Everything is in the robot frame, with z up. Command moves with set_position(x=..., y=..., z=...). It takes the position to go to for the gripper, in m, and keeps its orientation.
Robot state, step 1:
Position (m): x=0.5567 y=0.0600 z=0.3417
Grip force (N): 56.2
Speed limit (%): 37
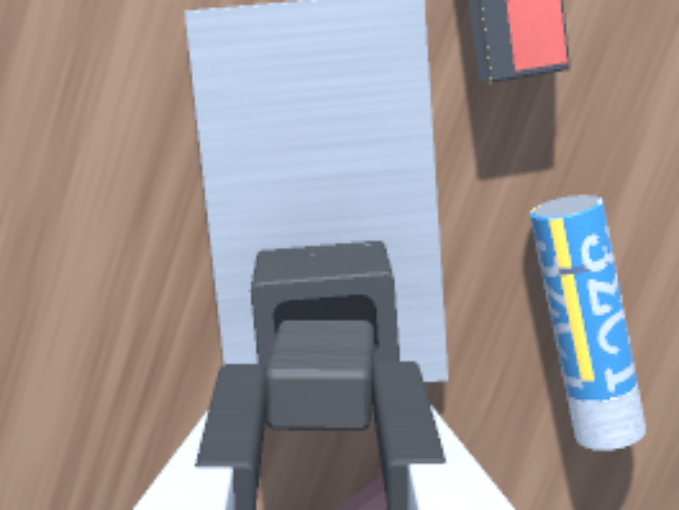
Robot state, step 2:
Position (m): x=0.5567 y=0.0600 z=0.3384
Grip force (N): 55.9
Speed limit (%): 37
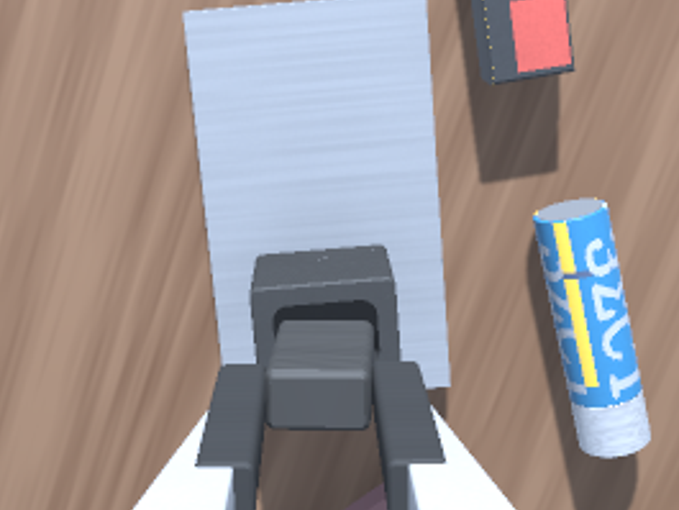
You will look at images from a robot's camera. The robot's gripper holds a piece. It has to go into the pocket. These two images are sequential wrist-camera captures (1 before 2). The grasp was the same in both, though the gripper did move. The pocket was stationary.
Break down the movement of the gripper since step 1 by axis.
x=0.0000 y=0.0000 z=-0.0033
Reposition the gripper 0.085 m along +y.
set_position(x=0.5567, y=0.1450, z=0.3384)
